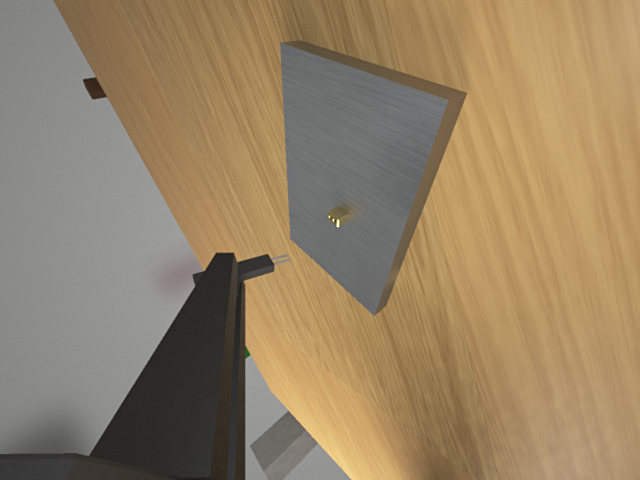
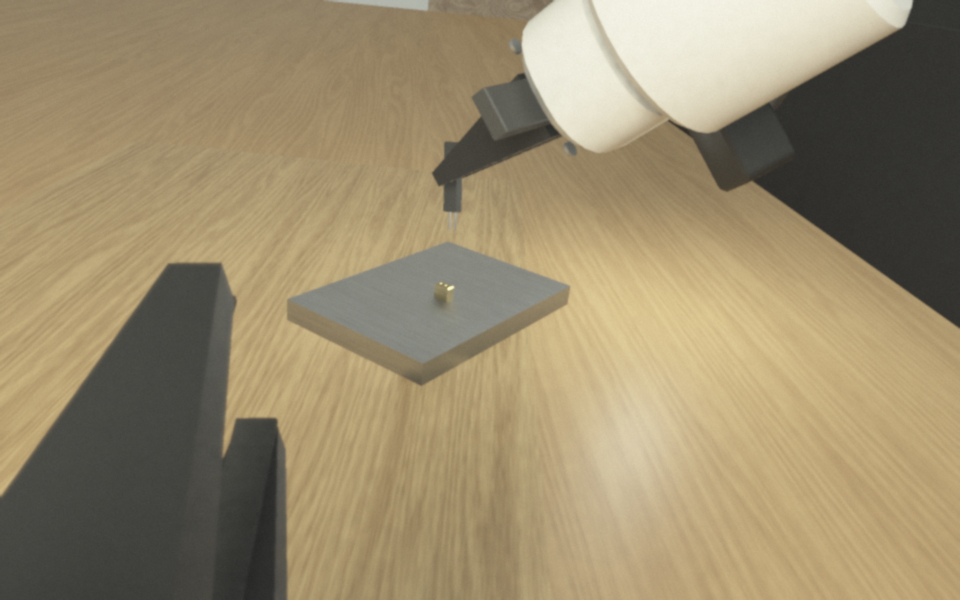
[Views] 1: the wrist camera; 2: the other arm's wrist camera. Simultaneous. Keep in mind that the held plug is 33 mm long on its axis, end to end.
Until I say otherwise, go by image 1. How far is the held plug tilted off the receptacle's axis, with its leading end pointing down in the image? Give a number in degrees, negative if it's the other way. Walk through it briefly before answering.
Leading end at (288, 257)
30 mm back along its center line: (204, 281)
If it were straight, that would be at (213, 301)
The difference has a component of 21.3 px up in the image
At about 3.1 px/mm, that's 21.3 / 3.1 = 6.9 mm
Its rear end leans asin(6.9 / 30) = 13° that way, so its leading end points down in the image
=> 13
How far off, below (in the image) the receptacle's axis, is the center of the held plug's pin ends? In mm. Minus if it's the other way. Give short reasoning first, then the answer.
Leading end at (288, 257), receptacle at (332, 219)
Gap along the axis ≈ 25.1 mm
Pushed straight in, it lands at (337, 229)
Its miss has a component of 10.9 px down in the image
Scale that way ≈ 2.41 px/mm
Offset = 10.9 / 2.41 = 4.5 mm
=> 4.5
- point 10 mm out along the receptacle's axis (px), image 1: (313, 229)
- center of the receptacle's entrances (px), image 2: (444, 284)
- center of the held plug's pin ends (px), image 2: (452, 229)
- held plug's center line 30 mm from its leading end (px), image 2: (453, 150)
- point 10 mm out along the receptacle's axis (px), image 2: (446, 261)
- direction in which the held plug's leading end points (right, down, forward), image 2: [-0.02, 0.98, 0.21]
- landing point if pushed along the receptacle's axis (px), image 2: (446, 289)
